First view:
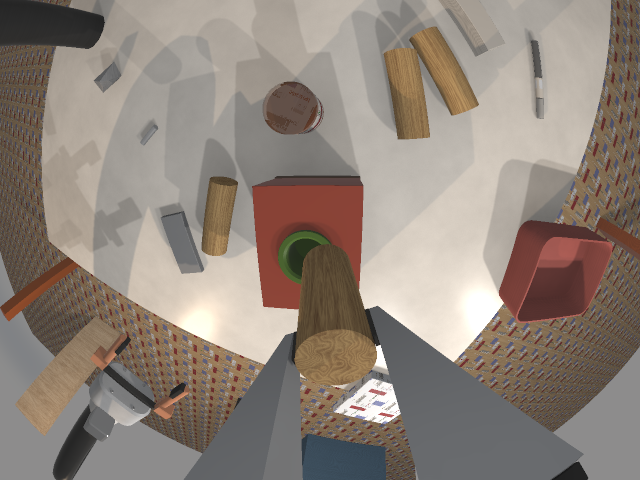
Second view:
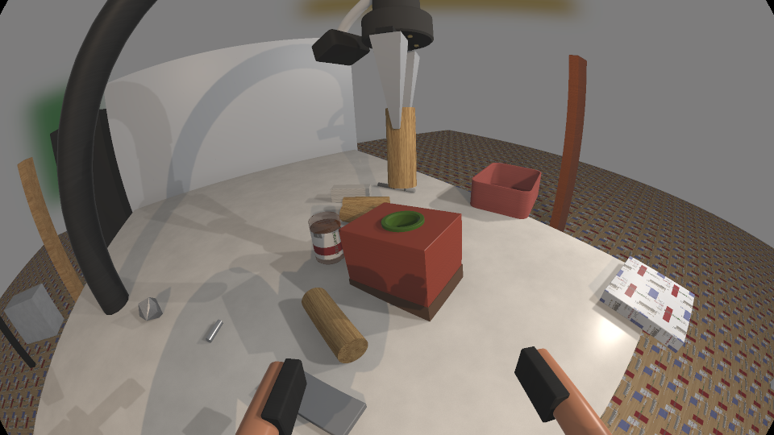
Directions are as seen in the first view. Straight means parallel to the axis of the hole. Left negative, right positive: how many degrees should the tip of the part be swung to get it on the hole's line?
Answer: 7°

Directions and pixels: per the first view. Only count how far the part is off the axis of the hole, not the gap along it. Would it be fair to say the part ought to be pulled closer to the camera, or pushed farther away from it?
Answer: pushed

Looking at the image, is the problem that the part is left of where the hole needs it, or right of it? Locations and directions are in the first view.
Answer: It's right of it.

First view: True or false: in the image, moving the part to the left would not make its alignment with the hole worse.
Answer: True
